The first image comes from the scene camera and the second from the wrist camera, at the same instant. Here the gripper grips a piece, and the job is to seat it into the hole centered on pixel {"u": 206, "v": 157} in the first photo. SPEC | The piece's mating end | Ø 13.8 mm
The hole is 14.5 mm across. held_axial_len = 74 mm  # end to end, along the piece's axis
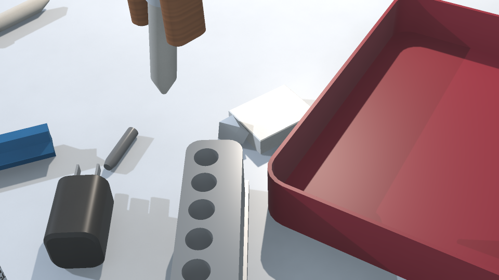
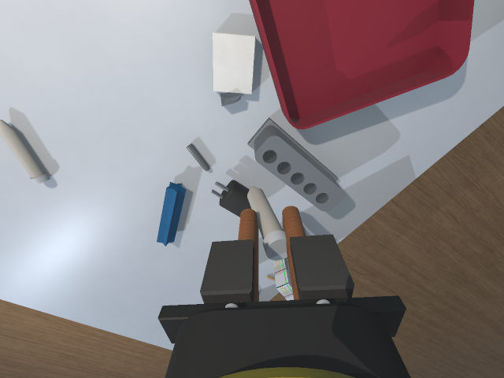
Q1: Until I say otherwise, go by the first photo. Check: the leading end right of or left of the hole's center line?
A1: left

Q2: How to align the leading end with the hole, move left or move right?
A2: right

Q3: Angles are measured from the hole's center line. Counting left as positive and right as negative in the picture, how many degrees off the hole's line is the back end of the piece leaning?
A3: -5.7°

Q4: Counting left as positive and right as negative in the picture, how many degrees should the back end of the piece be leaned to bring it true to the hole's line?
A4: 5.7°

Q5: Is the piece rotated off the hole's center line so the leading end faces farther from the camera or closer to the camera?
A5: farther

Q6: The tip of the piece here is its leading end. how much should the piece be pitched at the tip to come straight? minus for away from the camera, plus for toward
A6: +9.4°

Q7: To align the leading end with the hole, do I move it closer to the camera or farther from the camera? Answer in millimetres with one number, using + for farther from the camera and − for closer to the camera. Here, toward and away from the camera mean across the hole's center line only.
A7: -10.9

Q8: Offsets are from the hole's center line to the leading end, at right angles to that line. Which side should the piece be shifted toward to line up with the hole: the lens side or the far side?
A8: the lens side
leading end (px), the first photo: [163, 91]
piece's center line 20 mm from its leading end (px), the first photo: [163, 66]
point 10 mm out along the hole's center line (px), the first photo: [204, 144]
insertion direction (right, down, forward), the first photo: [0.04, 0.72, 0.69]
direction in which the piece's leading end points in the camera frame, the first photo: [-0.09, 0.61, 0.79]
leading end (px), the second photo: [252, 187]
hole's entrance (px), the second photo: [269, 156]
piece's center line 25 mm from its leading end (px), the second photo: [259, 203]
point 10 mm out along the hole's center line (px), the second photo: [270, 160]
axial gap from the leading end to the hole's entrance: 43.4 mm
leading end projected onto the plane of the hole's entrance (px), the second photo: [251, 166]
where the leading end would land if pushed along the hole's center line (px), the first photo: [173, 148]
